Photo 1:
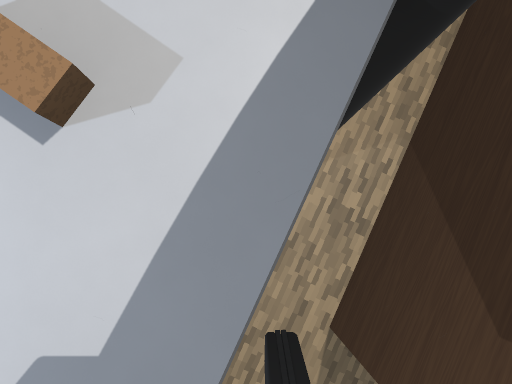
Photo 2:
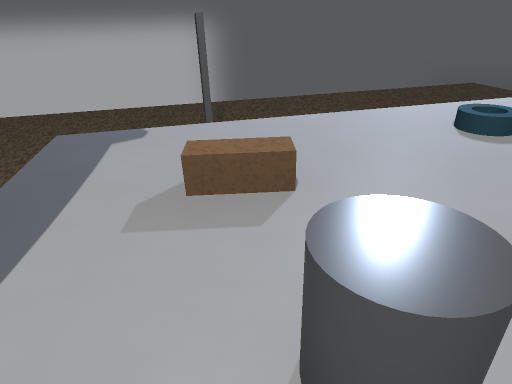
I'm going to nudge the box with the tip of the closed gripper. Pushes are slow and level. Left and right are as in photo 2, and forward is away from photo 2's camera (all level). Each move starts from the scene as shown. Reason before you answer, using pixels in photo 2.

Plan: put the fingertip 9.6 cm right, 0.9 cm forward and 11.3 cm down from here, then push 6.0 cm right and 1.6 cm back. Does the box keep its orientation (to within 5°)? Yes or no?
Center of mass: [239, 165]
Path: [138, 161] to [212, 167]
Looking along the push, its line passes 0.1 cm left of the center of mass.
That leaves almost no lever to turn it.
Answer: Yes

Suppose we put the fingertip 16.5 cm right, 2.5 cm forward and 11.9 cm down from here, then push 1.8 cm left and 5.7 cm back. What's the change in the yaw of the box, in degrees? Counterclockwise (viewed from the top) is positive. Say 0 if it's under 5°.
Center of mass: [239, 165]
Path: [227, 158] to [195, 189]
Looking along the push, its line passes 2.3 cm right of the center of mass.
Pushing on the right turns it counterclockwise.
Answer: 39

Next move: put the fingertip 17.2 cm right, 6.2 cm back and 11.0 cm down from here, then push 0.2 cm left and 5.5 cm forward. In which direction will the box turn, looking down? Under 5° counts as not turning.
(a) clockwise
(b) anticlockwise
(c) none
Center of mass: [239, 165]
Path: [226, 198] to [229, 163]
Looking along the push, its line passes 0.8 cm left of the center of mass.
Pushing on the left turns it clockwise.
Answer: a
